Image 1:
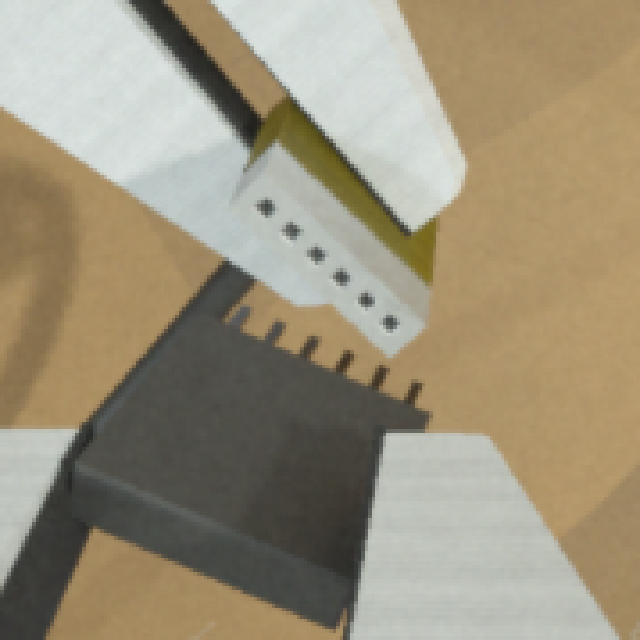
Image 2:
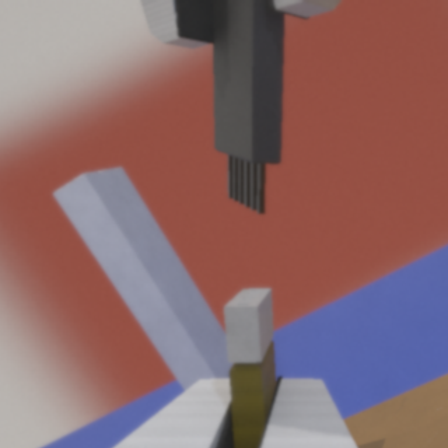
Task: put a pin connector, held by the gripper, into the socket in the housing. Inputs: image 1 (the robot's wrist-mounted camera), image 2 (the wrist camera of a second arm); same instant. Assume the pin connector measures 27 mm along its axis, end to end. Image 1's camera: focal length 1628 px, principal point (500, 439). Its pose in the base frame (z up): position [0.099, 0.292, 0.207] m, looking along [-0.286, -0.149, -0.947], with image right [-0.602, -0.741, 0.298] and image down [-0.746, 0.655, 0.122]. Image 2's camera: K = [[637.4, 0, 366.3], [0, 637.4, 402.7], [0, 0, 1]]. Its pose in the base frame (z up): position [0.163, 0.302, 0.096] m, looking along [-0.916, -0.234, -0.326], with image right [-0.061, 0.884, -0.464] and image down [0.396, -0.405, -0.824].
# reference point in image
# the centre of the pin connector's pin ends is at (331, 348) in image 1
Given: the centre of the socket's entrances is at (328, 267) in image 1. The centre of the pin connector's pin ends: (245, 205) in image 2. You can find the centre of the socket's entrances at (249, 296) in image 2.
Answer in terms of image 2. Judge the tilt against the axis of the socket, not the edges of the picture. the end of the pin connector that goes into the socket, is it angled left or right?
left

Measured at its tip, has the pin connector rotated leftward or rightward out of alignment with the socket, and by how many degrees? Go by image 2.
Leftward, 4°

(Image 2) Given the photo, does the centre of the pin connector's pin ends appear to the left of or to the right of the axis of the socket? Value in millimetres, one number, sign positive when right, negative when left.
0.2

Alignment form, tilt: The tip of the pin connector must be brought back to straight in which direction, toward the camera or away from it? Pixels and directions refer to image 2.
The tip must be brought back 8° toward the camera.

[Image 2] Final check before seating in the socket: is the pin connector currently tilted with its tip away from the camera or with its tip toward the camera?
It is tilted with its tip 8° away from the camera.

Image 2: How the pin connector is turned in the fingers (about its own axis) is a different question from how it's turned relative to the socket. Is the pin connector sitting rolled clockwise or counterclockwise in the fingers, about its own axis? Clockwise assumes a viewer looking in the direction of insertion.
clockwise

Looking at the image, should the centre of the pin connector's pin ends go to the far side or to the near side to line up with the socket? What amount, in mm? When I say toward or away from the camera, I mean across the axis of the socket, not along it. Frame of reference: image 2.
near side, 1.7 mm

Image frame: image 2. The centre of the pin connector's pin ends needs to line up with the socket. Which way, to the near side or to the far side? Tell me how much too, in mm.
near side, 1.7 mm

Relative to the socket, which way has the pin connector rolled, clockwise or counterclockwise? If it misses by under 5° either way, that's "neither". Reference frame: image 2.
counterclockwise

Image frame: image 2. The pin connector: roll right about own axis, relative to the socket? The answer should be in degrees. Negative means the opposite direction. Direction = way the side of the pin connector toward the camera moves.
25
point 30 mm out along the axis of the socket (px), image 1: (278, 467)
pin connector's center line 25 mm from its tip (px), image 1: (219, 528)
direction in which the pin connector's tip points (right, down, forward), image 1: [0.15, -0.44, 0.88]
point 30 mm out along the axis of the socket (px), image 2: (233, 39)
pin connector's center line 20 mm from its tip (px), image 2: (245, 26)
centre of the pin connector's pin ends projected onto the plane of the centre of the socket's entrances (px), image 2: (251, 294)
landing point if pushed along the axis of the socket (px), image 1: (346, 283)
